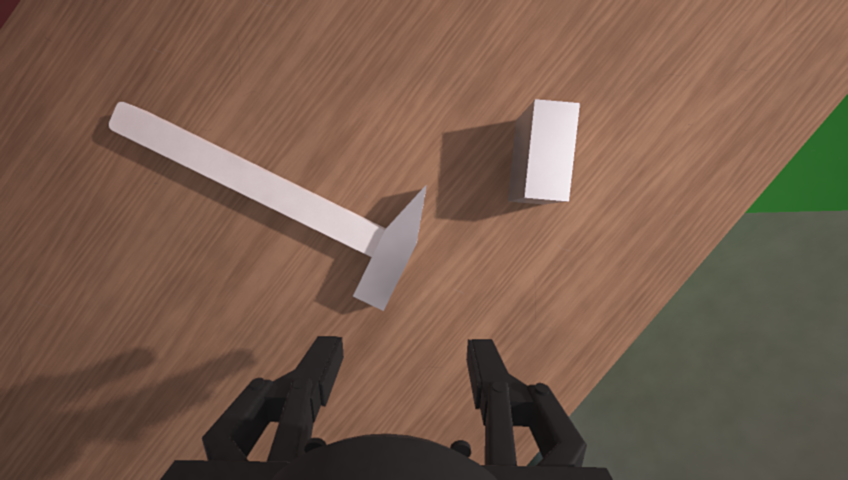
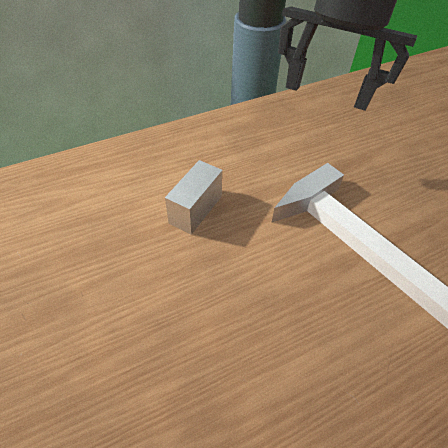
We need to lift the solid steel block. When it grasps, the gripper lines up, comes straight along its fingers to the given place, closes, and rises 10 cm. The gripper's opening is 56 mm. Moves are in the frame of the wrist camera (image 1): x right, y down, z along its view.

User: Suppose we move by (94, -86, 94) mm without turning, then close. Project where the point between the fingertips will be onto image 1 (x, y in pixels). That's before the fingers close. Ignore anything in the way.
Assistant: (538, 190)

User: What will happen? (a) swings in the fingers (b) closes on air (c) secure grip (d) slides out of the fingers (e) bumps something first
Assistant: c

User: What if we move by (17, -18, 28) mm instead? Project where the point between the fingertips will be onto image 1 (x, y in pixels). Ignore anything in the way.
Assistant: (439, 296)

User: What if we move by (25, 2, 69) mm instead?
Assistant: (447, 316)

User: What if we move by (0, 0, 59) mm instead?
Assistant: (410, 316)

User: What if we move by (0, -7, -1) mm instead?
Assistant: (405, 332)

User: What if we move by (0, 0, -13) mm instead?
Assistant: (403, 357)

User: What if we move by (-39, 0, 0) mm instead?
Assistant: (319, 348)

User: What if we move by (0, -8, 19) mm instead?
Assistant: (407, 319)

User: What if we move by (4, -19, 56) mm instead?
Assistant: (417, 286)
